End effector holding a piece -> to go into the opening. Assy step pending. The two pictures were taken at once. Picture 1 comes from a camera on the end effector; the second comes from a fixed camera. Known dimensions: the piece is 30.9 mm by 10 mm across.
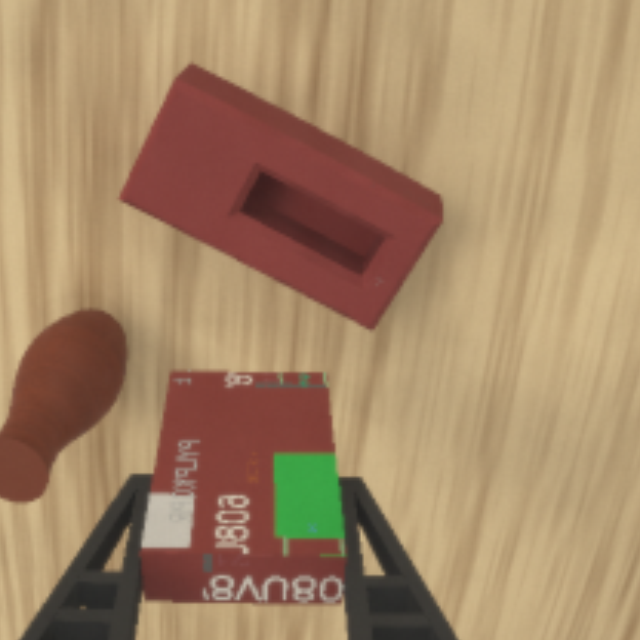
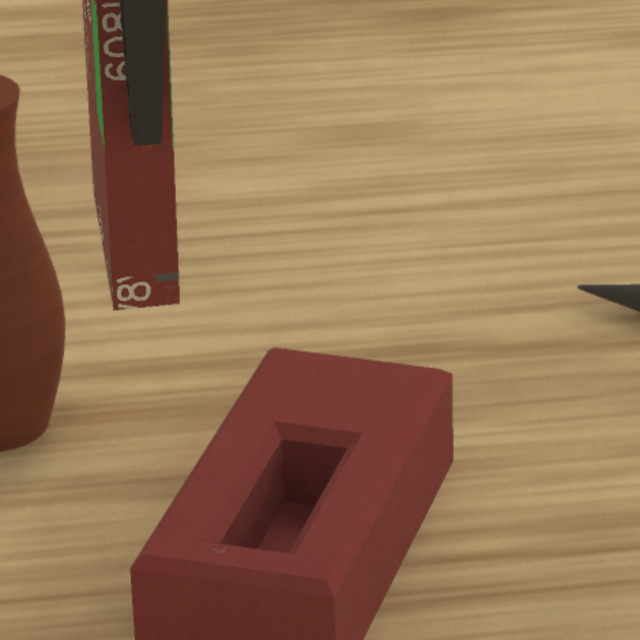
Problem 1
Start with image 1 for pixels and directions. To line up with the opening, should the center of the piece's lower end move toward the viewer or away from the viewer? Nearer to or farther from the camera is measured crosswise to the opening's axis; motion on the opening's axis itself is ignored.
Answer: toward
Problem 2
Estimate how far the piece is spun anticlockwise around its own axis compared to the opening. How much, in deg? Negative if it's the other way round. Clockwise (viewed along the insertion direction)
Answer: 26
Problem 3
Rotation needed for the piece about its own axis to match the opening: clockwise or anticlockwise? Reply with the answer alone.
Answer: clockwise
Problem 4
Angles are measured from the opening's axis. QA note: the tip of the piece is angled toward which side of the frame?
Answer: Left
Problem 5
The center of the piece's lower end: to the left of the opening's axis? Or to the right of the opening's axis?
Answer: left
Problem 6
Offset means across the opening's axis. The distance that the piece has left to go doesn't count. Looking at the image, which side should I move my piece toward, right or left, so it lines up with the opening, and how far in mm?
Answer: Right, 2.8 mm
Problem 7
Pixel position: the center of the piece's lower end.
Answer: x=248, y=393
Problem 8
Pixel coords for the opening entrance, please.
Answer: x=311, y=227
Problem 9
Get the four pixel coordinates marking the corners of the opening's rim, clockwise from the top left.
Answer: x=259, y=173, x=385, y=240, x=361, y=280, x=237, y=214
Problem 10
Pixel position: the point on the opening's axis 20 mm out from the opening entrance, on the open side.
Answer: x=302, y=260
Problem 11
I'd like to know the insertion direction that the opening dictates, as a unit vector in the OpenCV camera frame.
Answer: [0.16, -0.51, 0.85]
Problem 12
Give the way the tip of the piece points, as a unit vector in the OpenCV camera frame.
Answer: [0.02, -0.51, 0.86]
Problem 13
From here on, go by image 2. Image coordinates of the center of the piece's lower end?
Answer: x=135, y=247
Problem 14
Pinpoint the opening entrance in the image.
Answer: x=283, y=485
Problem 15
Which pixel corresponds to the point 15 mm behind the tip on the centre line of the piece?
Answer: x=131, y=167
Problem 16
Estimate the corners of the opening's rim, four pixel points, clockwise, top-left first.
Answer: x=281, y=428, x=347, y=437, x=286, y=545, x=217, y=535
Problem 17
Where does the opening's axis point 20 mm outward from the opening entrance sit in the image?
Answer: x=279, y=378
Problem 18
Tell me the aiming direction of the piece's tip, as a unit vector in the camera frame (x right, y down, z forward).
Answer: [-0.05, 0.82, 0.57]
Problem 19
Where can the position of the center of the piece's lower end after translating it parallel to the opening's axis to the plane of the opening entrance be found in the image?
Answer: x=149, y=473
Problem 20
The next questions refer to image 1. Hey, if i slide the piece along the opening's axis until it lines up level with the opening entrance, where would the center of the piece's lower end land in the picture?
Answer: x=275, y=306
